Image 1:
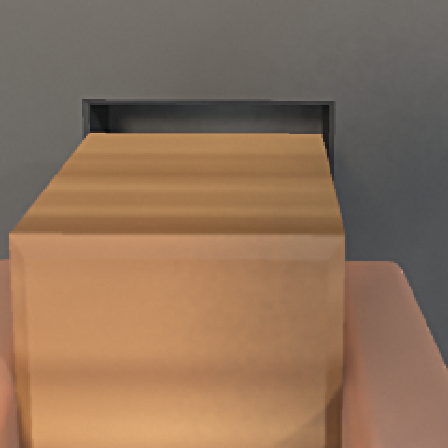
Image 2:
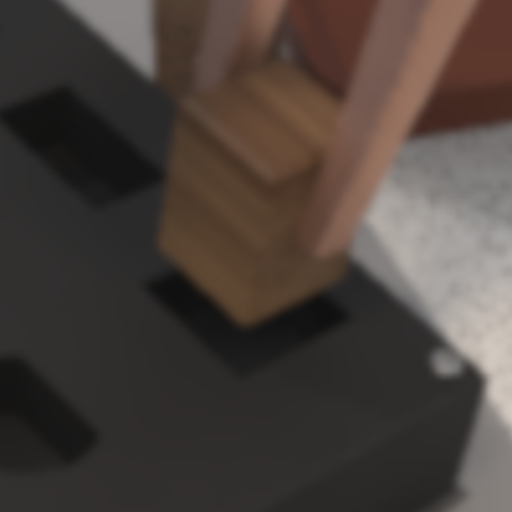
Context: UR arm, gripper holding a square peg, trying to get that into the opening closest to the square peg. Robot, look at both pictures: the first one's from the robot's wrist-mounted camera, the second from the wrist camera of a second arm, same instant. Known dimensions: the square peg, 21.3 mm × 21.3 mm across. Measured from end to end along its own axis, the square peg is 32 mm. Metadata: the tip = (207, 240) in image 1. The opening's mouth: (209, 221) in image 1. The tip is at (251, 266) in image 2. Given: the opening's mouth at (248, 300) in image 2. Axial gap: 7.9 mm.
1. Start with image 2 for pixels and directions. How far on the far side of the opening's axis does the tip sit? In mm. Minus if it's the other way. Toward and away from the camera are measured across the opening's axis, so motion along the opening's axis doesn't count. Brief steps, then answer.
Image 2: tip at (251, 266), opening at (248, 300)
Image 1: tip at (207, 240), opening at (209, 221)
Let g be the gap along the axis, d the offset away from image 2's camera, and s the offset to the right in image 2
s ≈ -0.6 mm
In image 2 it looks 5.5 mm out along the axis: 0.72 g + 0.69 d = 5.5
In image 1 it looks 0.1 mm across the axis (right is positive): 0.8 d - 0.61 s = 0.1
Solving: g = 8.0 mm, d = -0.3 mm
Answer: -0.3
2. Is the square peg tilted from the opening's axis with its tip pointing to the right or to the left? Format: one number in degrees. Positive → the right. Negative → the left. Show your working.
Tip at (251, 266)
30 mm back along its center line: (278, 123)
If it were straight, that would be at (278, 123)
The difference has a component of 0.1 px to the left
At about 6.71 px/mm, that's 0.1 / 6.71 = 0.0 mm
Its tail end leans asin(0.0 / 30) = 0° that way
Answer: 0
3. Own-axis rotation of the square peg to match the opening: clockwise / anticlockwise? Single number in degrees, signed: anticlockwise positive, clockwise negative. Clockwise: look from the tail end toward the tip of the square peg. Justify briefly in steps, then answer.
Across its tip, its midline runs from (213, 232) to (290, 301)
Matched to the opening, that would run from (213, 232) to (290, 301)
So it's rolled about 0°
Answer: 0
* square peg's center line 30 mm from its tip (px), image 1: (180, 384)
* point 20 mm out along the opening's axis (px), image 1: (196, 293)
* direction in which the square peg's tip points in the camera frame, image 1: [-0.01, -0.20, 0.98]
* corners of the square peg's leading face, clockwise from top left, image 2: (168, 253), (257, 211), (333, 279), (245, 324)
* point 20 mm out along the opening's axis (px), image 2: (265, 210)
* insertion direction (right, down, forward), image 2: [-0.23, 0.67, 0.70]
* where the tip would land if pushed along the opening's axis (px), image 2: (245, 301)
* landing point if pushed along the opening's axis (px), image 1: (211, 215)
